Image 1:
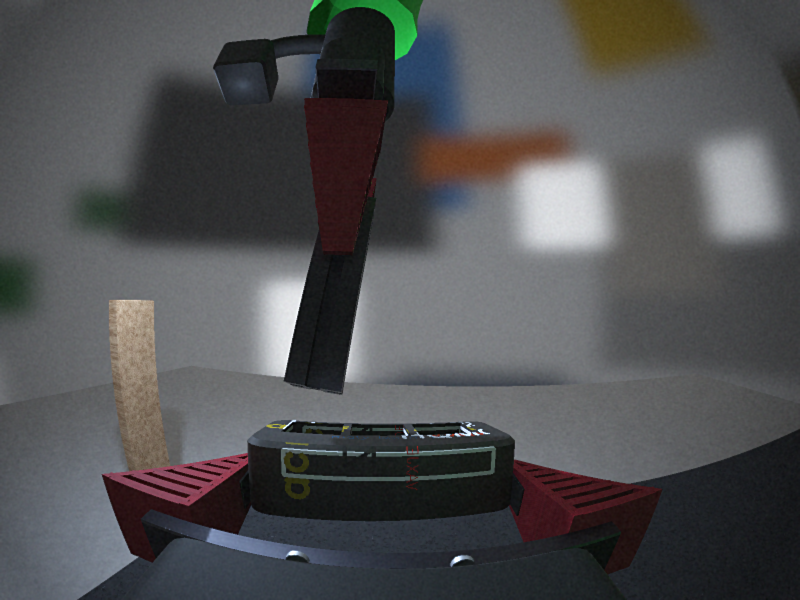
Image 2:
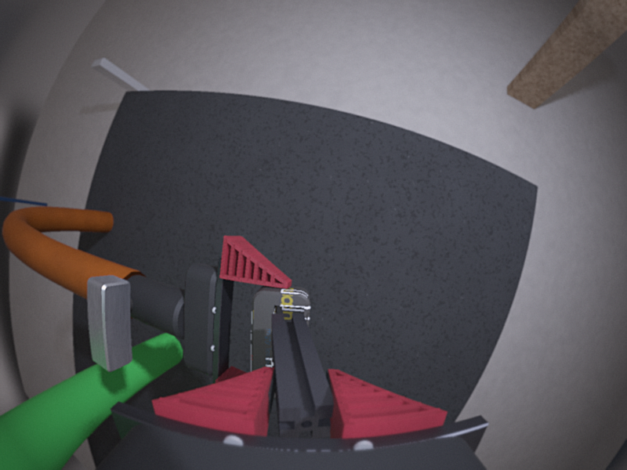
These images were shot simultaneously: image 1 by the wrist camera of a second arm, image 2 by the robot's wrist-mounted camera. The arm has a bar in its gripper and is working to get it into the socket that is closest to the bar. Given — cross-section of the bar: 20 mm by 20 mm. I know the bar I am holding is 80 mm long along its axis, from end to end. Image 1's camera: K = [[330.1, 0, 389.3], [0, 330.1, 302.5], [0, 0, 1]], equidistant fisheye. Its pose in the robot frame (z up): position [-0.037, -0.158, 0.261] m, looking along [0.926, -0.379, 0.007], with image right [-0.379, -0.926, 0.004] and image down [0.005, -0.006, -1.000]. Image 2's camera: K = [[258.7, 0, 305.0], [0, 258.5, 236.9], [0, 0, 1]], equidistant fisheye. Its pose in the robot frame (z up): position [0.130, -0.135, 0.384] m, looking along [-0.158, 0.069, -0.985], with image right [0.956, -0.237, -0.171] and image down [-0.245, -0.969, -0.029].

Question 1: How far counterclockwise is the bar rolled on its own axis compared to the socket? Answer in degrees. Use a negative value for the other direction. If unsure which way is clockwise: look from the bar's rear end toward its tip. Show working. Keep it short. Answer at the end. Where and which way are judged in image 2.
Across its tip, its midline runs from (271, 328) to (302, 327)
Matched to the socket, that would run from (271, 327) to (302, 327)
So it's rolled about 2° counterclockwise
=> 2
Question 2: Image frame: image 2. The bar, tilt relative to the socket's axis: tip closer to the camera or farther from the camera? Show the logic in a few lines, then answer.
Tip at (287, 327)
50 mm back along its center line: (296, 377)
If it were straight, that would be at (279, 365)
The difference has a component of 10.0 px farther from the camera
At about 1.82 px/mm, that's 10.0 / 1.82 = 5.5 mm
Its rear end leans asin(5.5 / 50) = 6° that way, so its tip points closer to the camera
=> Closer
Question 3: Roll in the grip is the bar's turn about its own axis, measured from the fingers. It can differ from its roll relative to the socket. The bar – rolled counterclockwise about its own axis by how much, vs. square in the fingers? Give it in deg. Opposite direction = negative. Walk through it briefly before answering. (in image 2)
Across its tip, its midline runs from (271, 328) to (302, 327)
Square in the fingers, that would run from (271, 328) to (303, 327)
So it's rolled about 1° clockwise
=> -1
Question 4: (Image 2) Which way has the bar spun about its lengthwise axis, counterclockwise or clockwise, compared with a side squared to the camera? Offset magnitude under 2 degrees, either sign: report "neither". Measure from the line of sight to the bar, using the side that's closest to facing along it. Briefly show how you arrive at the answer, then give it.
Across its tip, its midline runs from (271, 328) to (302, 327)
Square to the camera, that would run from (271, 330) to (302, 325)
So it's rolled about 10° clockwise
=> Clockwise
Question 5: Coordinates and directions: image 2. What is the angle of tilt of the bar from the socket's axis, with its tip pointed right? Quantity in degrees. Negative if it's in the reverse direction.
-10
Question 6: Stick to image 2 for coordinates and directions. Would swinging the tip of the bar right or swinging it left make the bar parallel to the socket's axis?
Right
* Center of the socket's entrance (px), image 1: (314, 427)
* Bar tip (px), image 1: (315, 389)
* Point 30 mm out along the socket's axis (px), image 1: (315, 347)
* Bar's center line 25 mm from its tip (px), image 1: (327, 324)
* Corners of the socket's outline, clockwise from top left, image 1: (280, 431), (293, 421), (344, 423), (340, 435)
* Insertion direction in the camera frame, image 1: [-0.01, 0.98, -0.18]
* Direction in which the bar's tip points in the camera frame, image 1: [-0.13, 0.93, -0.34]
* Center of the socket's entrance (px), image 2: (288, 320)
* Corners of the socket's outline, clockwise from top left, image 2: (274, 305), (304, 307), (302, 335), (273, 333)
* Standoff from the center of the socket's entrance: 14.5 mm
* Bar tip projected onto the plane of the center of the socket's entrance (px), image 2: (288, 320)
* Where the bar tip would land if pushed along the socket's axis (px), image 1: (314, 427)
